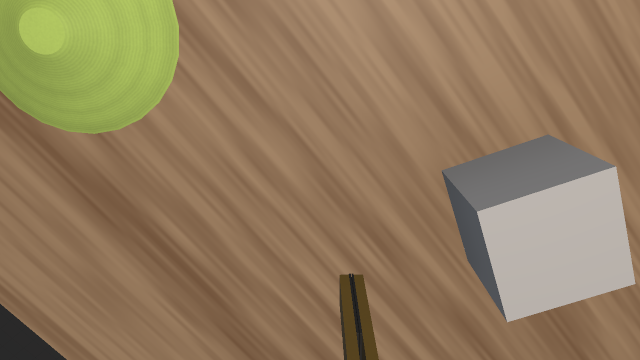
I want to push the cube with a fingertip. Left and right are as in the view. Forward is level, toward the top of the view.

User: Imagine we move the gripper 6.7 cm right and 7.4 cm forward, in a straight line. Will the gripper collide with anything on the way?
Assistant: Yes

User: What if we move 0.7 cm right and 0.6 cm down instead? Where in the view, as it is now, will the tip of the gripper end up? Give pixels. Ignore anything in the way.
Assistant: (366, 279)

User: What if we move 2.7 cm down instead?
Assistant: (346, 256)

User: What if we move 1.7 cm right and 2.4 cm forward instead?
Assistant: (396, 232)

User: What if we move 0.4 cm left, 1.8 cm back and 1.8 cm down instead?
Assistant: (337, 302)

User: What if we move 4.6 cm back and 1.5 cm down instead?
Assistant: (346, 357)
